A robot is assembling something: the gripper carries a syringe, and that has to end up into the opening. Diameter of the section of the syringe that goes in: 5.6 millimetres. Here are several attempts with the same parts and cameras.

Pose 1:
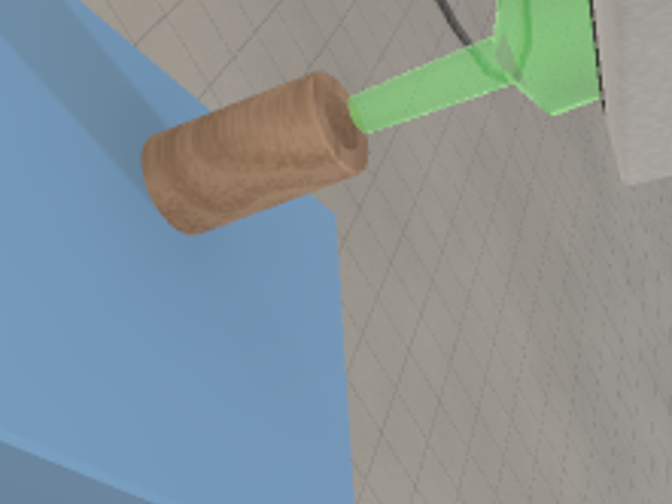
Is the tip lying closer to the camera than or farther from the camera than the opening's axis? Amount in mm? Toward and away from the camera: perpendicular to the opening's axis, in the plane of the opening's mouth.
0.0 mm

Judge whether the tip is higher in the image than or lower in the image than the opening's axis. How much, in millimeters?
0.0 mm

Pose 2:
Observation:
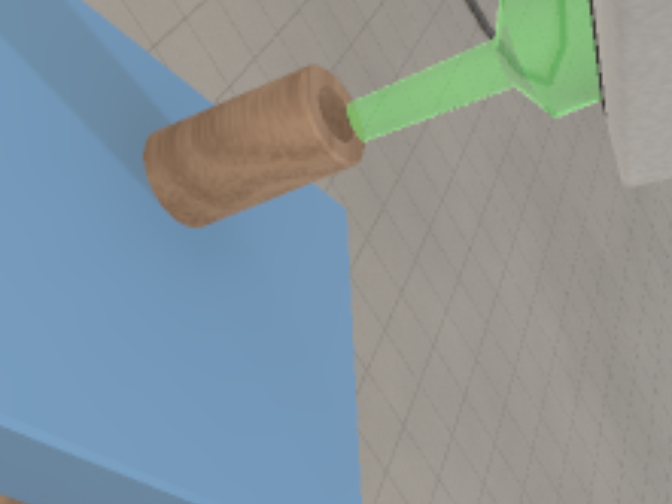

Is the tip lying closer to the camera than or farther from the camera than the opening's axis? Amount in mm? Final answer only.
4.8 mm closer

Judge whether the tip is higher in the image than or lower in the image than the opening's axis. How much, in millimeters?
1.7 mm lower

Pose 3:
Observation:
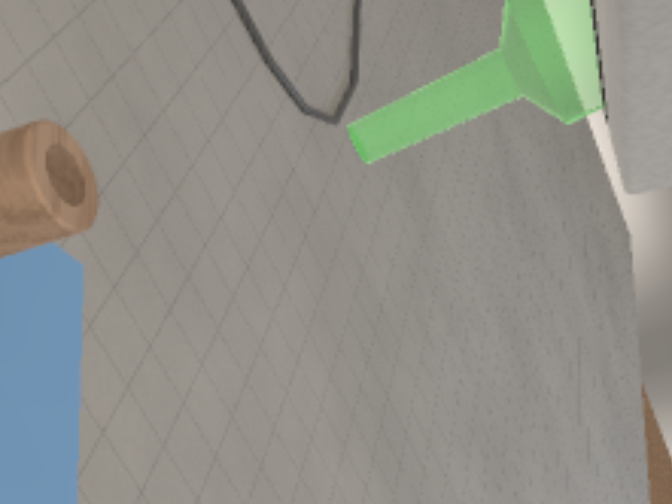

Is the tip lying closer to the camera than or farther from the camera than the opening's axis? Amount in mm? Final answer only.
3.2 mm farther

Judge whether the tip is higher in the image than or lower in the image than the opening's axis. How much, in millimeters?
6.2 mm lower

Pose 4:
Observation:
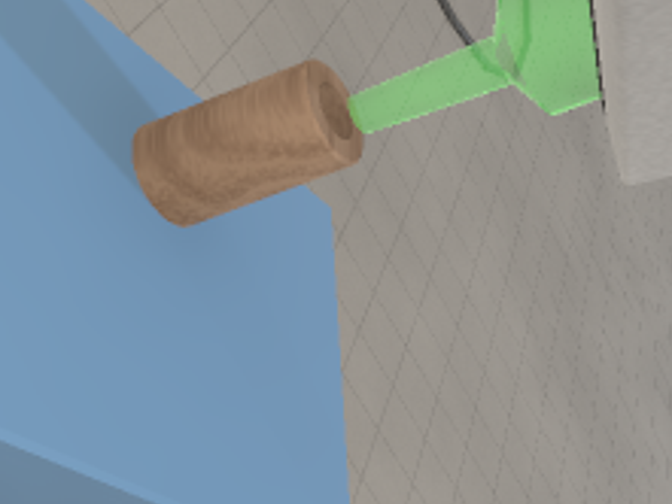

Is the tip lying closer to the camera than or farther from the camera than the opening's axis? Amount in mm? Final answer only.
2.2 mm farther

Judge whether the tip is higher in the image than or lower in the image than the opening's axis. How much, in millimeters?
1.3 mm lower

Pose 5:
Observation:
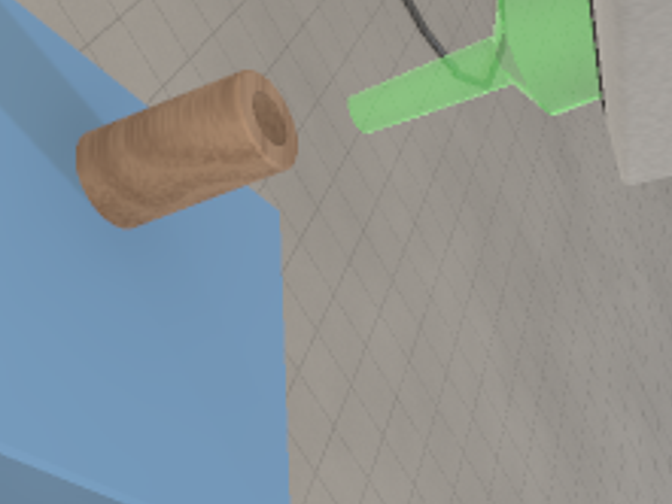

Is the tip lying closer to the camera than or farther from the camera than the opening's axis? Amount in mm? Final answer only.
3.9 mm closer

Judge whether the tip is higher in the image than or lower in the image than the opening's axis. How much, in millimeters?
3.2 mm lower

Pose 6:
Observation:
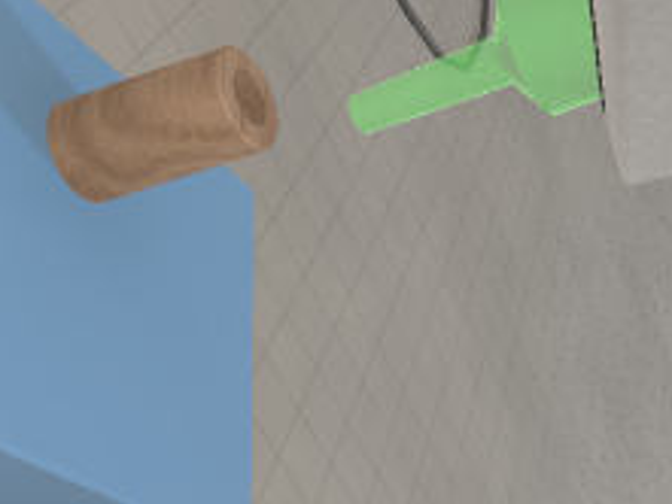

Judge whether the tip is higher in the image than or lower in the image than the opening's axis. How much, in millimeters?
5.6 mm lower

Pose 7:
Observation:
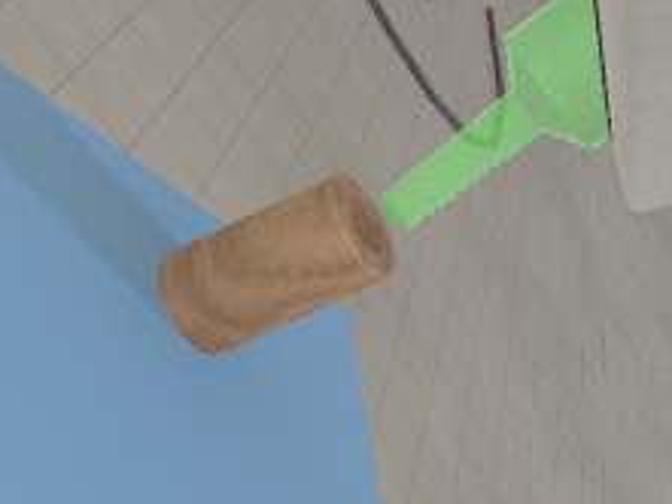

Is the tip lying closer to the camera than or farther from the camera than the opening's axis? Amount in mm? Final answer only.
0.1 mm closer

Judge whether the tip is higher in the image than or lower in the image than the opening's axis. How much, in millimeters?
0.1 mm lower

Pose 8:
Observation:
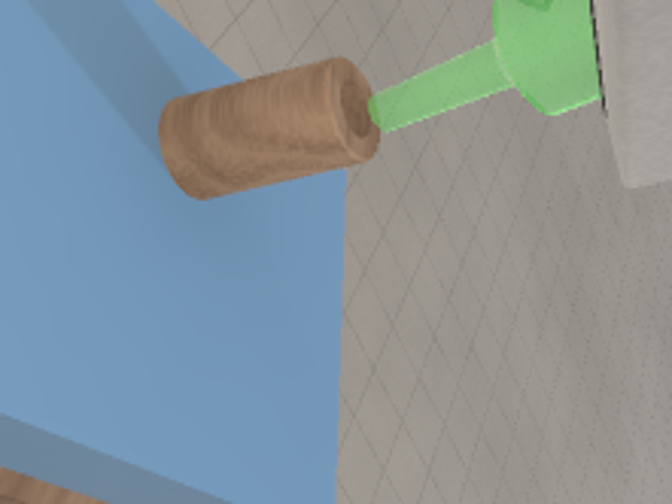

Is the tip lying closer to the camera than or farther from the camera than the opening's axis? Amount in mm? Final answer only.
3.5 mm farther

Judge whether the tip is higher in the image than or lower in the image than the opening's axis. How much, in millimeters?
1.2 mm lower
